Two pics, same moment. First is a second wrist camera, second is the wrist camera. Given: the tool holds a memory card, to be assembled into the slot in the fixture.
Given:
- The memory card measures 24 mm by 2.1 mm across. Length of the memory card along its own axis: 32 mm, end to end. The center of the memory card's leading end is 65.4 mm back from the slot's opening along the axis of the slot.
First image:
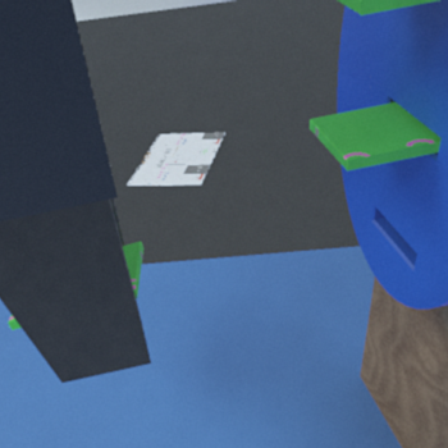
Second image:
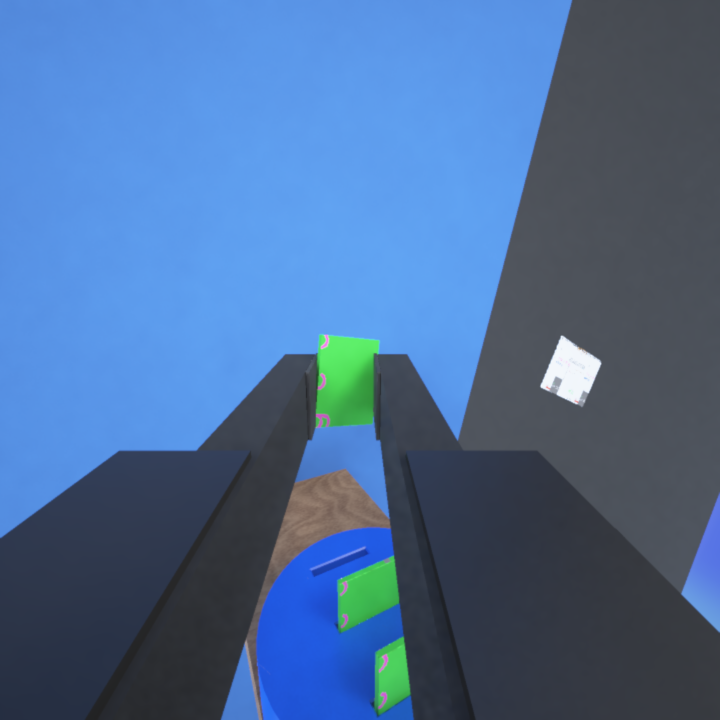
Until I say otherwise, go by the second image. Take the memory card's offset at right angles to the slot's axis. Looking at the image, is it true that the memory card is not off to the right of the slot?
No
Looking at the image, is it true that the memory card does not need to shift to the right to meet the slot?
Yes
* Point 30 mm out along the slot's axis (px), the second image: [339, 499]
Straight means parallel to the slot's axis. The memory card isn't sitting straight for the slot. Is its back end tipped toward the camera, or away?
Away
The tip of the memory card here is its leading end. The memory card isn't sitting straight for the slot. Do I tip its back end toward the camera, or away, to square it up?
Toward
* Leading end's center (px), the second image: [343, 425]
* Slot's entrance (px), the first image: [392, 236]
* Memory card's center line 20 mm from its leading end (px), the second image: [348, 370]
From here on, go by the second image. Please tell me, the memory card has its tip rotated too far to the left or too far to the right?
Too far to the left.
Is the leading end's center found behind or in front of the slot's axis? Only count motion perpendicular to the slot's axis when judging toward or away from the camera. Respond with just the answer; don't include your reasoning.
In front
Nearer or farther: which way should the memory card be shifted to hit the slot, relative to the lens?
Farther
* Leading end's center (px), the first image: [139, 268]
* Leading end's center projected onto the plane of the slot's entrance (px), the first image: [397, 213]
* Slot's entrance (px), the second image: [340, 561]
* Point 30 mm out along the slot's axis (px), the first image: [280, 260]
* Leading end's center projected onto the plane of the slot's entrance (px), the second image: [345, 572]
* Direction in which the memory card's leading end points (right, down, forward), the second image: [-0.08, 1.00, 0.03]
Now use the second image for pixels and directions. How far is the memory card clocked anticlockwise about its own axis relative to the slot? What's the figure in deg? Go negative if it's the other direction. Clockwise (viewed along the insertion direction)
+4
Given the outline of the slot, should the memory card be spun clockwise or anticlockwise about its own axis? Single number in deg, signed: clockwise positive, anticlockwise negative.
+4
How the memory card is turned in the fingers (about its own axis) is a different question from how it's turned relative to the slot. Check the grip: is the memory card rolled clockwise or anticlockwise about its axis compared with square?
Anticlockwise
